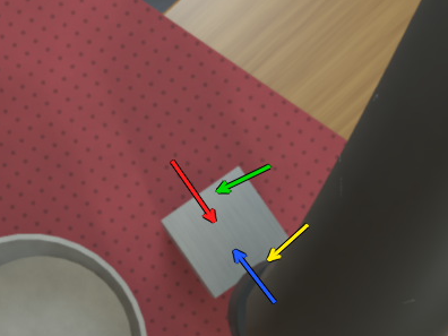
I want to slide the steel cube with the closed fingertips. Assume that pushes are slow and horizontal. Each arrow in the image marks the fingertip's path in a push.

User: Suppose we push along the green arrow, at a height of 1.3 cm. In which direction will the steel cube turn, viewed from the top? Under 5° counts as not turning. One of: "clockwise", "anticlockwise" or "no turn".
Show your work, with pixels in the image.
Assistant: The push goes from (268, 166) to (218, 190).
In the image, it goes mostly left.
The center of mass is at (224, 234).
The push's line passes above the center of mass.
Pushing left, above the center of mass, turns it counterclockwise.
Answer: anticlockwise
